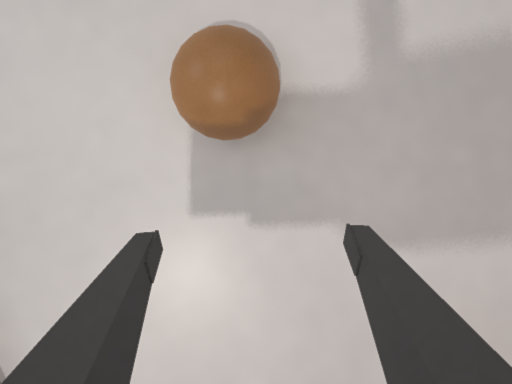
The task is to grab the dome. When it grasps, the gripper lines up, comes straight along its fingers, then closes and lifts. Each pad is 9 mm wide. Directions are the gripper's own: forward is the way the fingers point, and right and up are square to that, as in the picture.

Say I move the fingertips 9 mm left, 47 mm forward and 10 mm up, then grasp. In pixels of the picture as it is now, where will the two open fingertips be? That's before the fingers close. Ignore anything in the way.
[159, 146] and [299, 142]

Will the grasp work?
No.

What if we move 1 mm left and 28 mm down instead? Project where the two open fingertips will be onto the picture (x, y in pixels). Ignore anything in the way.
[171, 294] and [330, 288]

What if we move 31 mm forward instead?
[177, 187] and [325, 182]
